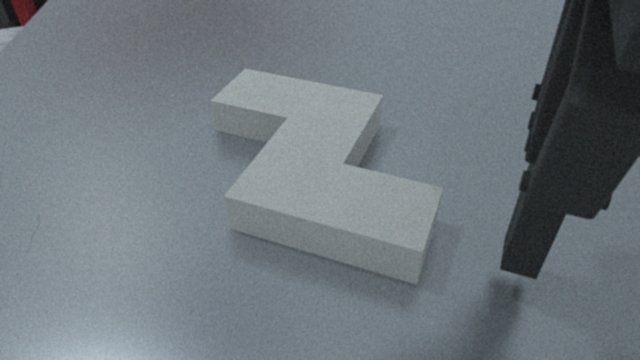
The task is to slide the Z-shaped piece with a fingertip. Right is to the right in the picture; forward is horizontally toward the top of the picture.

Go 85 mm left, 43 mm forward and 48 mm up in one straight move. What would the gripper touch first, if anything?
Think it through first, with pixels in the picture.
Path of the gripper's tip: (520, 256) to (230, 39)
Height above the table: 10 mm to 58 mm
Nothing is in the way.
Answer: Nothing
